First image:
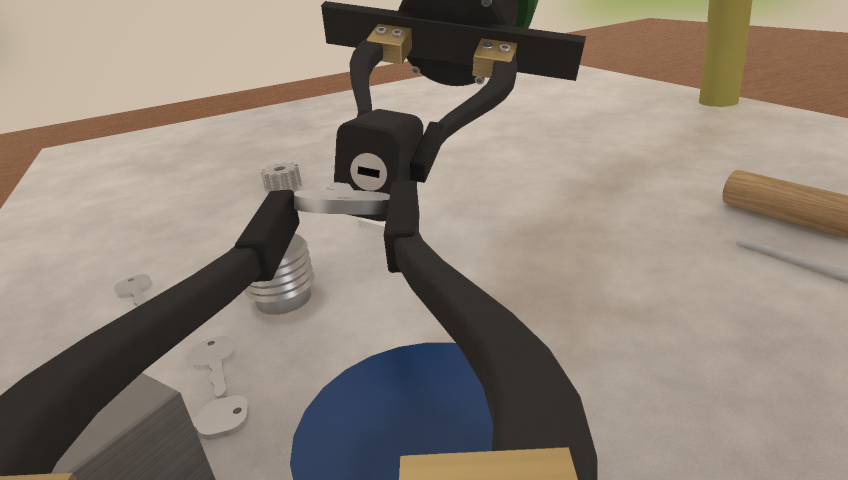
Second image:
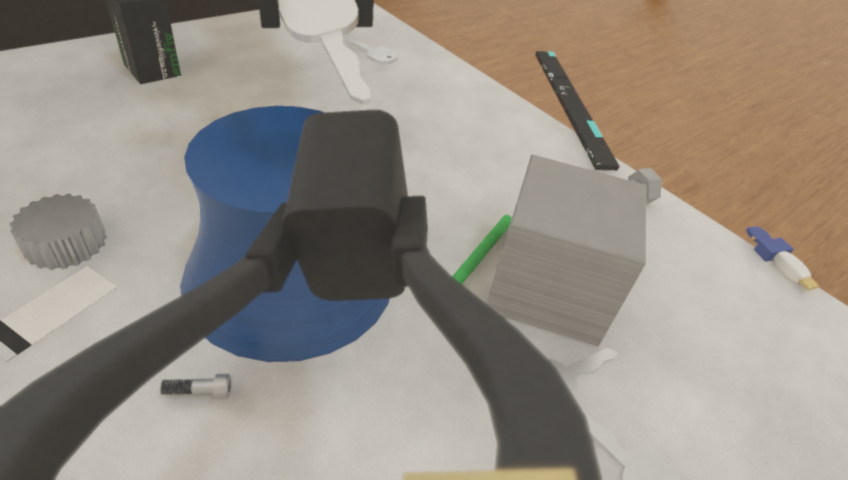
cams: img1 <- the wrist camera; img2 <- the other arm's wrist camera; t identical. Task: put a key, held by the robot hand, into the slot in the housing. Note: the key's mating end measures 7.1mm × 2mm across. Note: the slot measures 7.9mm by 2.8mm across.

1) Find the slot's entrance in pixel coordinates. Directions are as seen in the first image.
(368, 172)
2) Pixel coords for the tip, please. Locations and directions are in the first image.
(336, 185)
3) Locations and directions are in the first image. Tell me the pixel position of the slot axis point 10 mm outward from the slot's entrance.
(358, 179)
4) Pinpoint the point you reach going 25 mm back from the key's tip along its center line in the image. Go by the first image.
(340, 194)
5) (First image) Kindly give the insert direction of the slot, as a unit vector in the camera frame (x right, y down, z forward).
[0.25, -0.36, 0.90]
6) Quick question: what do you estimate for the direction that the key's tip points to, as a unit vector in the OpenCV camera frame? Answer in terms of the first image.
[-0.20, -0.19, 0.96]
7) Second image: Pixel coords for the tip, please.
(367, 101)
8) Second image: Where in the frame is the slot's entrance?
(353, 159)
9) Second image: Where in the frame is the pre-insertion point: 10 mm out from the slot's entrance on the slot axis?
(356, 133)
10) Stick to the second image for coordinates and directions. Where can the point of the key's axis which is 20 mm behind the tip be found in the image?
(340, 52)
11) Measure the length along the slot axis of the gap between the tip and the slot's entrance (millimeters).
22.2
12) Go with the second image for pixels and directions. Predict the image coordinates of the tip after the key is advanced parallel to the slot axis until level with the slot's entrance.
(361, 156)
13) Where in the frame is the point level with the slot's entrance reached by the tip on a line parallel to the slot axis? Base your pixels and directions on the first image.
(362, 168)
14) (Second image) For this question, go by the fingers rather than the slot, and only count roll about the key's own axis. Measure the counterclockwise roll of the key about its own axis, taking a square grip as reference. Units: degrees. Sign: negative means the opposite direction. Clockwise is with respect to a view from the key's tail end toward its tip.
-7
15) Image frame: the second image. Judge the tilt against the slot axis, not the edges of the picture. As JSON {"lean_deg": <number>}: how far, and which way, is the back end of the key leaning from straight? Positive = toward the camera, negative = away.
{"lean_deg": 8}
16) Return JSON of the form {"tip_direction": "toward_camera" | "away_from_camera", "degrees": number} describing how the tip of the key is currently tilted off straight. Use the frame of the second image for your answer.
{"tip_direction": "away_from_camera", "degrees": 8}
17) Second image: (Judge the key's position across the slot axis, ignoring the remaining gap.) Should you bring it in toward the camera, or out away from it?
Out away from it
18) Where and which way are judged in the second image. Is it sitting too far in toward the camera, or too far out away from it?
Too far in toward the camera
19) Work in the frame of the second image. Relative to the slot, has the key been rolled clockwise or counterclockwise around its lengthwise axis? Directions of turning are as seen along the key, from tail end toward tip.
counterclockwise
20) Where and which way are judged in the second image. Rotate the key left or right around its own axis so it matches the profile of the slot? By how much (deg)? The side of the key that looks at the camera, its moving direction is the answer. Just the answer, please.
5° left
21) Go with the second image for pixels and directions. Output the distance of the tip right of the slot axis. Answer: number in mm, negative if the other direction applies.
+2.0
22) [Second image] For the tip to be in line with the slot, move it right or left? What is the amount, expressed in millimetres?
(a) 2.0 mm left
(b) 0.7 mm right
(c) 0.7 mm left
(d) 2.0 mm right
a
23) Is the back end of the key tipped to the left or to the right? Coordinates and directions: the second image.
left
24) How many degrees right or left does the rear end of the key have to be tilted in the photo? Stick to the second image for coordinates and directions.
27° right.
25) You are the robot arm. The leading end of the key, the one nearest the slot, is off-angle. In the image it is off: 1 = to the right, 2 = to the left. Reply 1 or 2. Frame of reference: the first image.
2
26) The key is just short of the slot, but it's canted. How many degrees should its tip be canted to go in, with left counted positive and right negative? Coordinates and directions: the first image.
-26°
